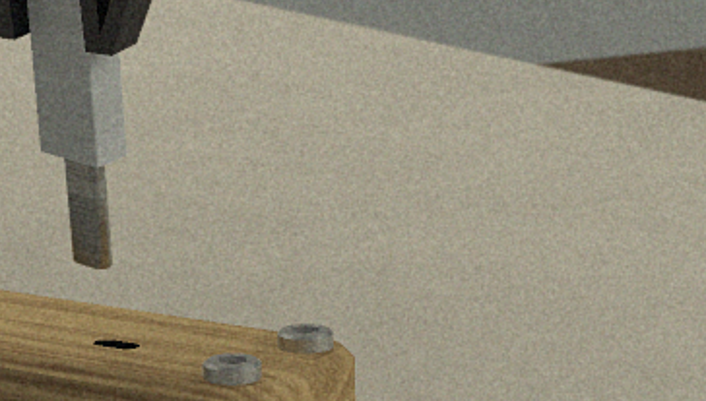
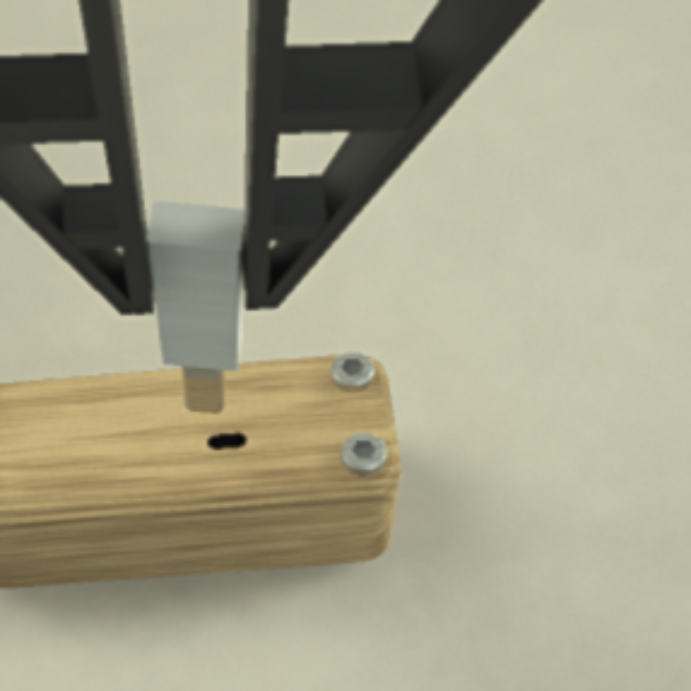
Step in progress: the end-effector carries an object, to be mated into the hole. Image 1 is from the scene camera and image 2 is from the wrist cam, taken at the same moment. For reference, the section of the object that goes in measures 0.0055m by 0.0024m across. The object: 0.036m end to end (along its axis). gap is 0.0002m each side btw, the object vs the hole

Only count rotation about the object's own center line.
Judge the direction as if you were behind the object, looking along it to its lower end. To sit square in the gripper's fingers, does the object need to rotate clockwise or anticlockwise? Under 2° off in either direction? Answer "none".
Anticlockwise
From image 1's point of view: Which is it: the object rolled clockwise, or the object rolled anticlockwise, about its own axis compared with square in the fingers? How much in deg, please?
Clockwise, 9°
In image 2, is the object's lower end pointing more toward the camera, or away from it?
Away
